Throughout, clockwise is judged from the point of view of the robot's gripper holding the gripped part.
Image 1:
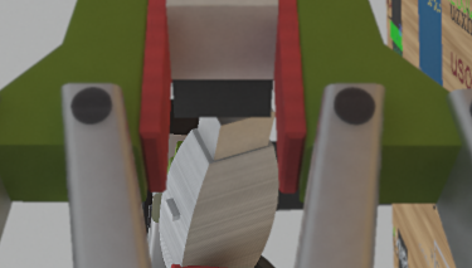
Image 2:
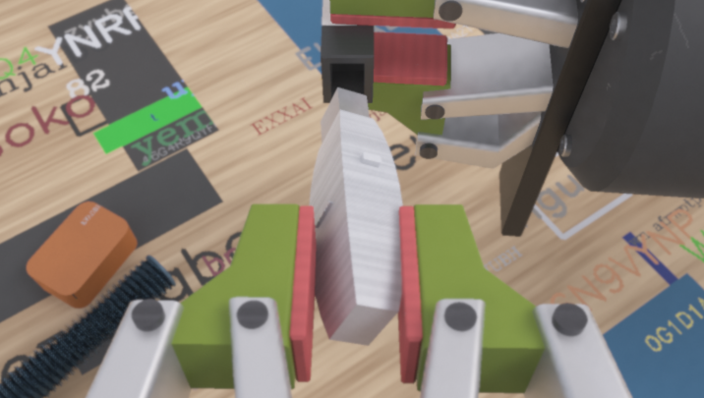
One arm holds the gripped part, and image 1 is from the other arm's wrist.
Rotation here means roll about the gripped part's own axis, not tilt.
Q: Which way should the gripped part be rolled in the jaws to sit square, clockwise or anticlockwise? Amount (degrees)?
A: 23.5° anticlockwise
